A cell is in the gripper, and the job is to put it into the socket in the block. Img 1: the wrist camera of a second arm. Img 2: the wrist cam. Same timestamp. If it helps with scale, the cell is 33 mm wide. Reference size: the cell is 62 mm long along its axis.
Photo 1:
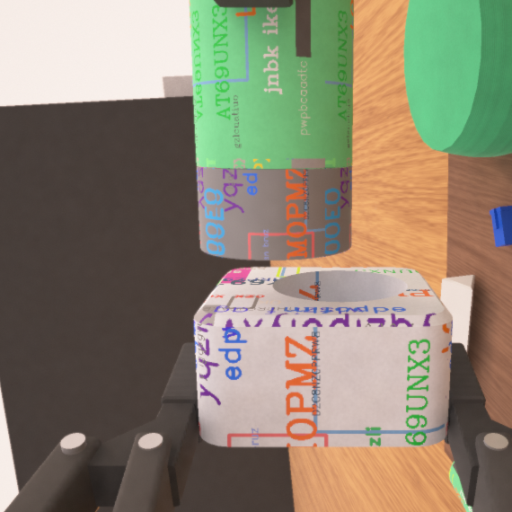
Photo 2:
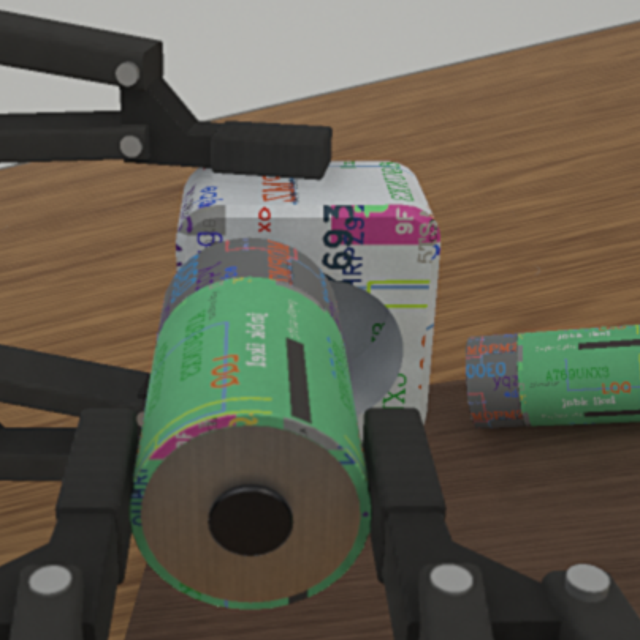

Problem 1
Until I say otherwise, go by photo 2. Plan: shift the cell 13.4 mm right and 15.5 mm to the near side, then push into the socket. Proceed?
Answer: No. That move goes the wrong way. Shift the cell 13.4 mm right and 15.5 mm to the far side. Then push it straight in.
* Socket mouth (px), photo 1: (339, 284)
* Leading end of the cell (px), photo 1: (276, 247)
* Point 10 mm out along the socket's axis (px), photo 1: (340, 244)
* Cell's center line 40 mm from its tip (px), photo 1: (273, 55)
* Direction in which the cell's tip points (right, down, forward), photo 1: [0.00, 0.97, 0.22]
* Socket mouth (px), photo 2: (321, 354)
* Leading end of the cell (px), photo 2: (249, 317)
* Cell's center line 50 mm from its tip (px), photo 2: (250, 471)
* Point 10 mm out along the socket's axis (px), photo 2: (324, 379)
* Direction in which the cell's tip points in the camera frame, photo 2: [0.00, -0.44, 0.90]
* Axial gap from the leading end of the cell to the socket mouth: 11.9 mm
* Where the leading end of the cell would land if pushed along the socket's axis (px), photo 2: (249, 291)
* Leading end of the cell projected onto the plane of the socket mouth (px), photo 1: (277, 299)
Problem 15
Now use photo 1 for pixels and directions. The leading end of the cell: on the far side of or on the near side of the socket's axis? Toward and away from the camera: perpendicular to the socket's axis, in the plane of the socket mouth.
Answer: Near side
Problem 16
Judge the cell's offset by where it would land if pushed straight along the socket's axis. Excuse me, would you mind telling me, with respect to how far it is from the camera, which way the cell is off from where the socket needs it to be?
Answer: Too near the camera
